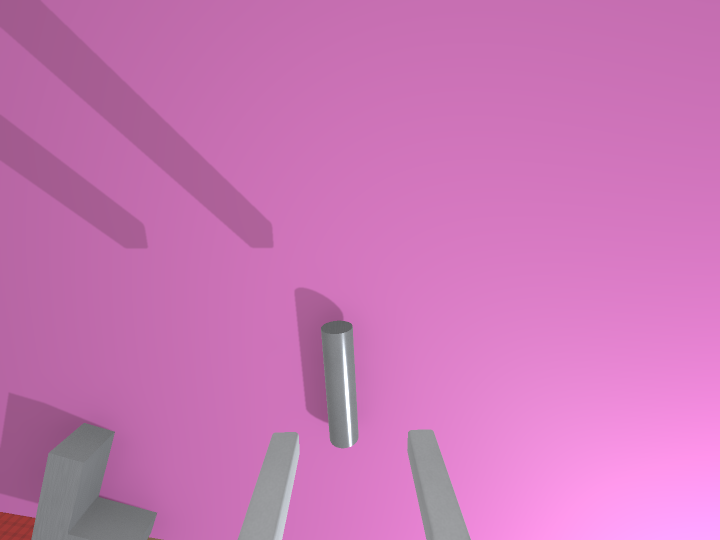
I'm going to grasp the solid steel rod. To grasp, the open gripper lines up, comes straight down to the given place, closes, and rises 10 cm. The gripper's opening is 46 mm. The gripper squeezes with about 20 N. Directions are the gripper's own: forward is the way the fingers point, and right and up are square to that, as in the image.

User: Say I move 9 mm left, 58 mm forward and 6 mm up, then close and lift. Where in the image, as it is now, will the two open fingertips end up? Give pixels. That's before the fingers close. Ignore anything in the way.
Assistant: (299, 359) and (375, 358)

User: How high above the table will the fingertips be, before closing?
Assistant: 6 mm

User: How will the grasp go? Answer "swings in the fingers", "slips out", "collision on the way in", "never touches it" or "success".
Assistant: success
